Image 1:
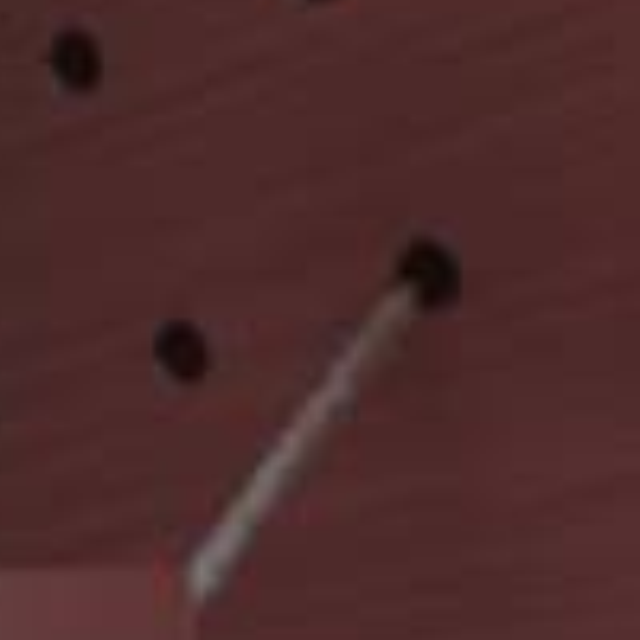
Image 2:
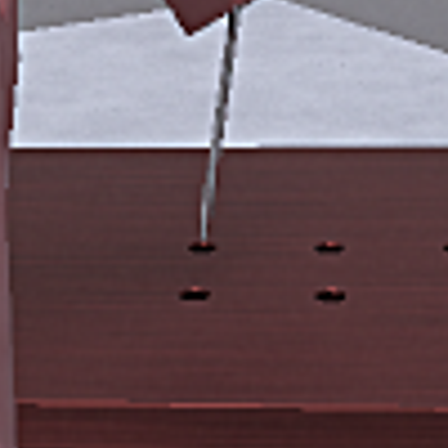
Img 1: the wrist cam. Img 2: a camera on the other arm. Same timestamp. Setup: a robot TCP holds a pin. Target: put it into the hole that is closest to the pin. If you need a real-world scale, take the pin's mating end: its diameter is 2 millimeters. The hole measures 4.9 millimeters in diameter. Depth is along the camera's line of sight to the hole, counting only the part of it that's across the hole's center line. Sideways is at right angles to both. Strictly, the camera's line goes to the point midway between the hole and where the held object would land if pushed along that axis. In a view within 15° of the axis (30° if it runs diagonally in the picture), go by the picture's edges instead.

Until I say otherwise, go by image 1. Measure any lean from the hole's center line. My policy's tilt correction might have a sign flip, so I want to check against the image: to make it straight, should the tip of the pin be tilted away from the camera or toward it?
The tip should be tilted away from the camera.
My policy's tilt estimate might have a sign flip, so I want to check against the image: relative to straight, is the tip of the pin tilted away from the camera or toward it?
The tip is tilted toward the camera.
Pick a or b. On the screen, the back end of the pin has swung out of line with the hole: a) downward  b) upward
a
